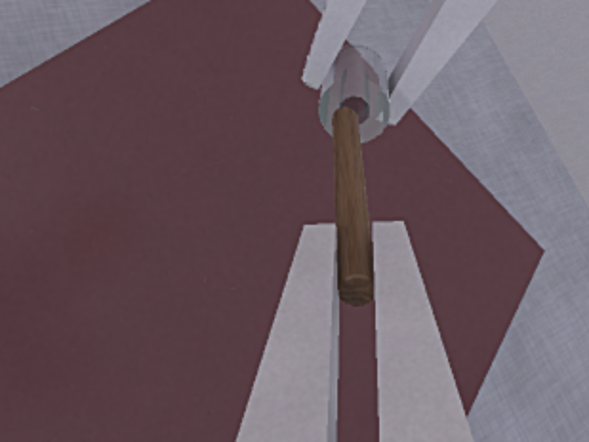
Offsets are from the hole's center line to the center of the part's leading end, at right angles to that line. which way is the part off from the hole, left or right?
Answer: left

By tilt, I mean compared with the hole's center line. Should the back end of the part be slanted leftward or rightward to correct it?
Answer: It should be slanted leftward.

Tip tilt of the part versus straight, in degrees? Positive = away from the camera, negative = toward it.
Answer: -4°

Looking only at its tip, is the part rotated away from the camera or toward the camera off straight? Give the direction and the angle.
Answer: Toward the camera, 4°

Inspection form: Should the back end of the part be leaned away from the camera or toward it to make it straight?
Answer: The back end should be leaned 4° toward the camera.

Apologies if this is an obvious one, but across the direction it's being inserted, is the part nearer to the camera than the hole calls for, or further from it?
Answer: nearer

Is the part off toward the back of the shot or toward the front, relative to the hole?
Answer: Toward the front
